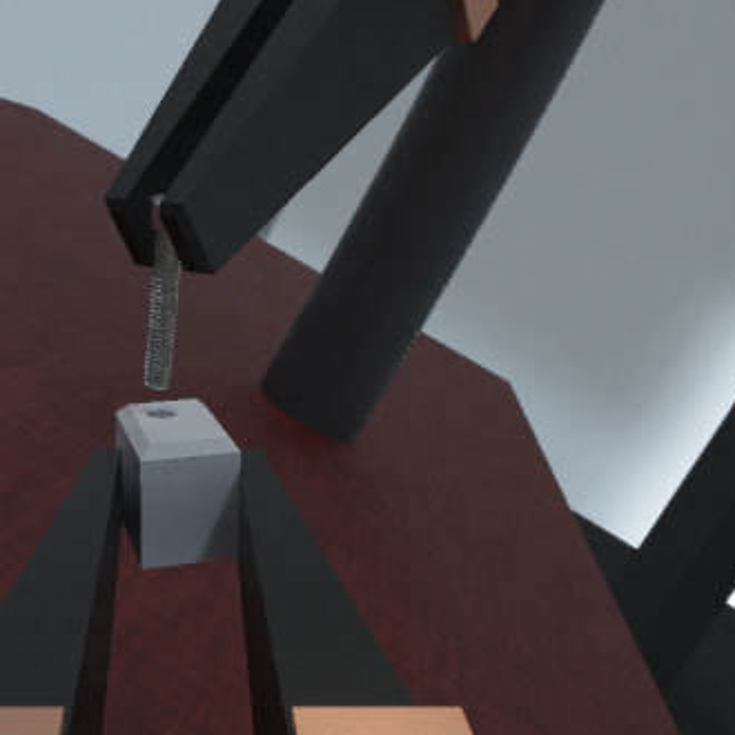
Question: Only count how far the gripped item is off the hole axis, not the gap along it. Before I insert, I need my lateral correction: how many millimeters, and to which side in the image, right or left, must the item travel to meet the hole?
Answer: 0.9 mm, right
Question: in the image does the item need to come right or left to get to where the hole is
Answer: right
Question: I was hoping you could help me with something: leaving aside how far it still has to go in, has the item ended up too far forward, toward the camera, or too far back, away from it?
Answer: forward
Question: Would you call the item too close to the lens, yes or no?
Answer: Yes
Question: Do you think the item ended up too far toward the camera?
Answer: Yes
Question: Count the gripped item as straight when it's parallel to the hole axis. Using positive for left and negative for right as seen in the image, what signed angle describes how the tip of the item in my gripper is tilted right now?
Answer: 5°
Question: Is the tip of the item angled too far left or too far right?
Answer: Too far left
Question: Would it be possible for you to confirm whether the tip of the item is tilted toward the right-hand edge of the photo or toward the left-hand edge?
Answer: It is tilted toward the left-hand edge.
